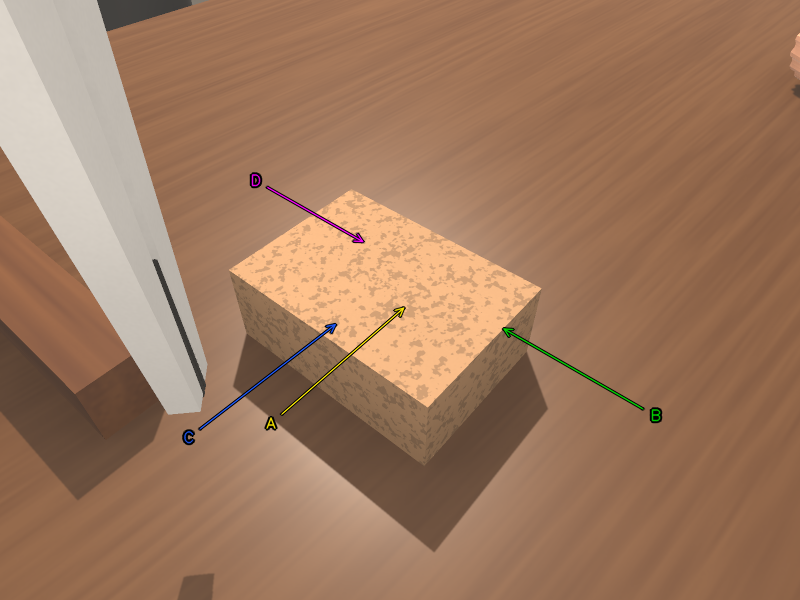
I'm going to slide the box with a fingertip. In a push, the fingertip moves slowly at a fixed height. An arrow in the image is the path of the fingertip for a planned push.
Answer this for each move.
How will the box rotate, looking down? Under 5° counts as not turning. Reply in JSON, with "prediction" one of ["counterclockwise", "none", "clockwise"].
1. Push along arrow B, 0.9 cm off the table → {"prediction": "counterclockwise"}
